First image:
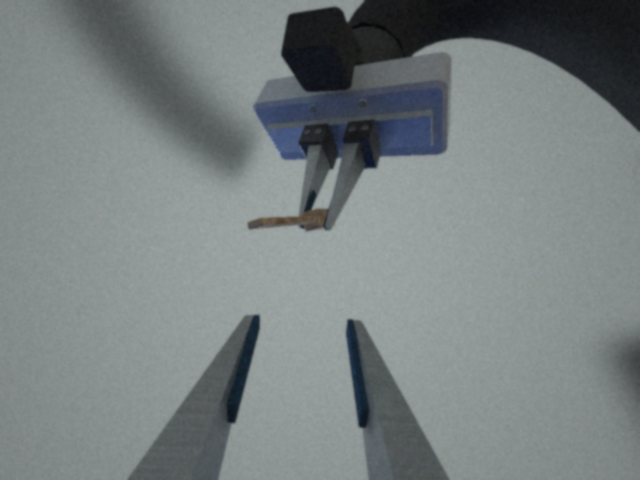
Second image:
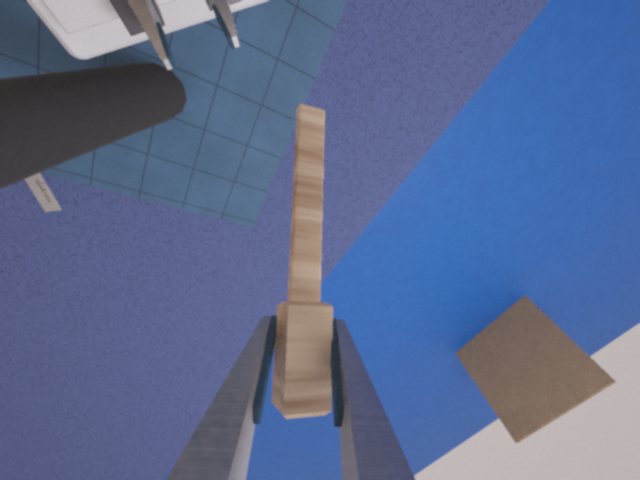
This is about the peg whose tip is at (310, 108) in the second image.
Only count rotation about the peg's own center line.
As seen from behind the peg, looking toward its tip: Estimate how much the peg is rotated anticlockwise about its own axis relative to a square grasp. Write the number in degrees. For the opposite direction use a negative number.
-19
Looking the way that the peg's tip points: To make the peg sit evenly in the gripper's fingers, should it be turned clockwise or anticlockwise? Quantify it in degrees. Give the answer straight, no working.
19 deg anticlockwise
